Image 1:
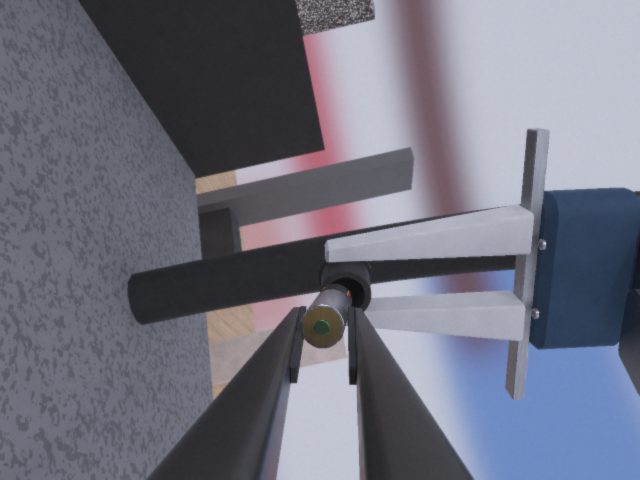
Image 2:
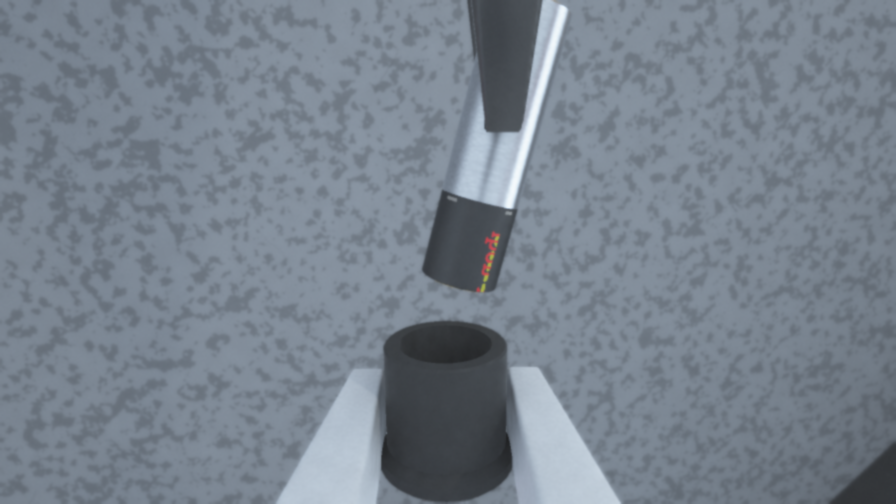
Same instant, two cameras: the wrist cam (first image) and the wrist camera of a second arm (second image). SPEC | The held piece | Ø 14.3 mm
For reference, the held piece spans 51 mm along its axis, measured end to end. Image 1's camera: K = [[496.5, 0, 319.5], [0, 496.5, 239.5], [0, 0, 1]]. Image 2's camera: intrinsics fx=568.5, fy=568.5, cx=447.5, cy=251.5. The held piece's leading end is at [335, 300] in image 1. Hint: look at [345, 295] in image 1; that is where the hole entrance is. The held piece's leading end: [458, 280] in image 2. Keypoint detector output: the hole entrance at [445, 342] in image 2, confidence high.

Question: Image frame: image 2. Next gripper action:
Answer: Tilt the held piece's back end 15° left and 4° towards the camera, pivoting on its leading end. Move the held piece 2 mm left and 4 mm towards the camera. Then push it straight in.
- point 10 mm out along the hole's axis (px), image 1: [345, 305]
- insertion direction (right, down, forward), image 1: [0.04, -0.30, 0.95]
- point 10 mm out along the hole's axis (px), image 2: [444, 291]
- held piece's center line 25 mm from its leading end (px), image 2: [493, 148]
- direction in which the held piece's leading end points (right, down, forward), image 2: [-0.25, 0.95, 0.19]
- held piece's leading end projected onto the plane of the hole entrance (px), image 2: [458, 333]
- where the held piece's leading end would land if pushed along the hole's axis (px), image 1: [335, 290]
